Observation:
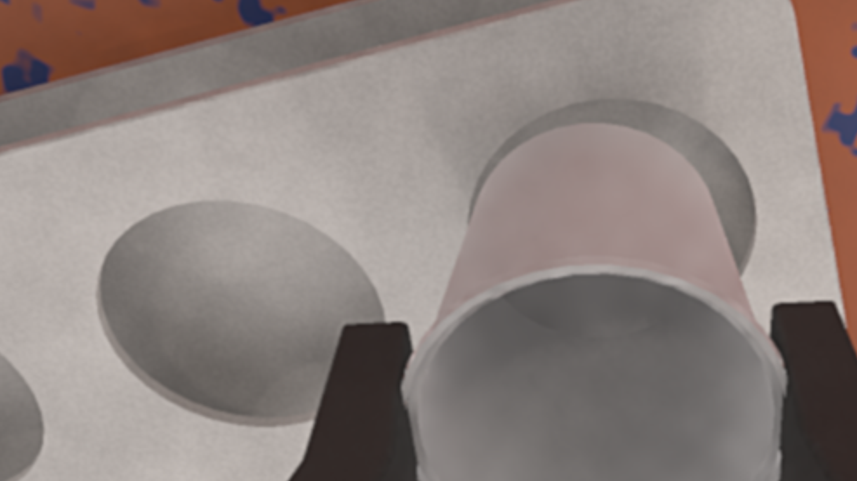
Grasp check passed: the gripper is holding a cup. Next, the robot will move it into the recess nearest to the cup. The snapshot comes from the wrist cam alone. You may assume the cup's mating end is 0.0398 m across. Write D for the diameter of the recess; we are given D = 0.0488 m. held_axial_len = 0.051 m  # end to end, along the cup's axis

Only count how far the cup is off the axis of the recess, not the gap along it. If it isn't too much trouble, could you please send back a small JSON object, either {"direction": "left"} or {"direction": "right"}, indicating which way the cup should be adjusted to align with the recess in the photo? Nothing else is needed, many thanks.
{"direction": "right"}
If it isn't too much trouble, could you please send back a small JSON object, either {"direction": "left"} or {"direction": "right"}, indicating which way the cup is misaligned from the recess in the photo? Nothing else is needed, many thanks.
{"direction": "left"}
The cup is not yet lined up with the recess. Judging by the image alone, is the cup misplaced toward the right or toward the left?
Toward the left
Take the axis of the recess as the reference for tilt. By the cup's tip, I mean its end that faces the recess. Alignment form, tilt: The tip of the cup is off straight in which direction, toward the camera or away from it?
The tip is off straight by 3° away from the camera.
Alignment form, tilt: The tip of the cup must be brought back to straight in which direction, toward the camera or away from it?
The tip must be brought back 3° toward the camera.
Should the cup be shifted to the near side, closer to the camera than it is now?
No
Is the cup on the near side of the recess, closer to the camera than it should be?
Yes
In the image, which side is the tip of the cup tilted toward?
Right
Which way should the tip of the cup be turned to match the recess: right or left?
Left
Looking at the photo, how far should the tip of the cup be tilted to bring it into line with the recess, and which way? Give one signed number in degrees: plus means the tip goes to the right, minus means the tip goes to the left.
-2°
